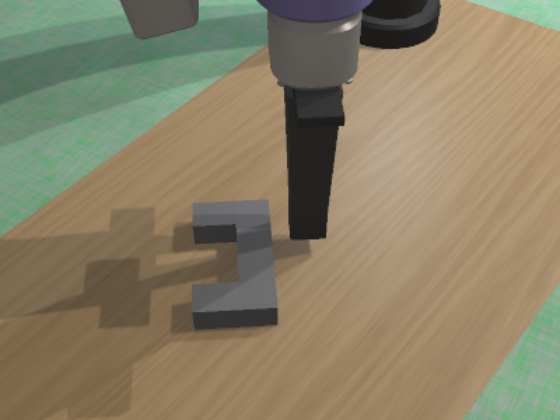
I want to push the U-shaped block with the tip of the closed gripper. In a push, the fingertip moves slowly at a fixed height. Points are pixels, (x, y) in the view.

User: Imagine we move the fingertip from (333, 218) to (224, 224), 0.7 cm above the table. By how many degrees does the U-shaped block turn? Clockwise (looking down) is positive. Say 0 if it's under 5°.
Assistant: -35
